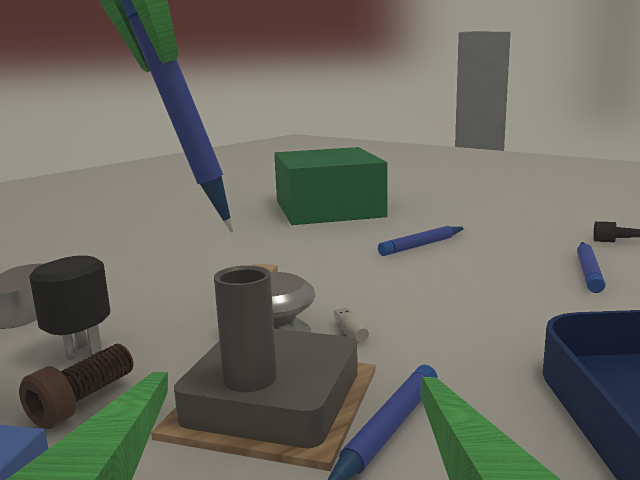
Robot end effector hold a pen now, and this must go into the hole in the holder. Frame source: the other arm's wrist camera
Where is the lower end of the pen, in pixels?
(232, 232)
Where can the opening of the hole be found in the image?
(242, 274)
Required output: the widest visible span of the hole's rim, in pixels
45 px
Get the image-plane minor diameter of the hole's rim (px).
15 px
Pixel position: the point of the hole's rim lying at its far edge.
(241, 267)
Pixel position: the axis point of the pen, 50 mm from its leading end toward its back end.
(182, 111)
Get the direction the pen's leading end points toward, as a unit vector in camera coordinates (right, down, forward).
[0.34, 0.91, 0.25]
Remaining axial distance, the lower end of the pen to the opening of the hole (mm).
17 mm
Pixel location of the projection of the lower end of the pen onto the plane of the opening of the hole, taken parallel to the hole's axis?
(235, 271)
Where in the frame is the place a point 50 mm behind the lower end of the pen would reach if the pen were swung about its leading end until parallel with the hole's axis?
(222, 104)
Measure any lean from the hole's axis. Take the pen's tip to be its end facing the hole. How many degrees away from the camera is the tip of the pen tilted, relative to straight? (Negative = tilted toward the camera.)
-4.0°
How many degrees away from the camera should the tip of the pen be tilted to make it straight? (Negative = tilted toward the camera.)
4.0°
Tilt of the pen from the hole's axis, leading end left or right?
right
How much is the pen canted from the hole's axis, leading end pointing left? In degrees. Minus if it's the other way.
-17.5
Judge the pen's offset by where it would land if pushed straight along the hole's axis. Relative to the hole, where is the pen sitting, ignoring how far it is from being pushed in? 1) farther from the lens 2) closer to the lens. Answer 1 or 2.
1
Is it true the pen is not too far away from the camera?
No
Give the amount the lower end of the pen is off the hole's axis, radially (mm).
5 mm
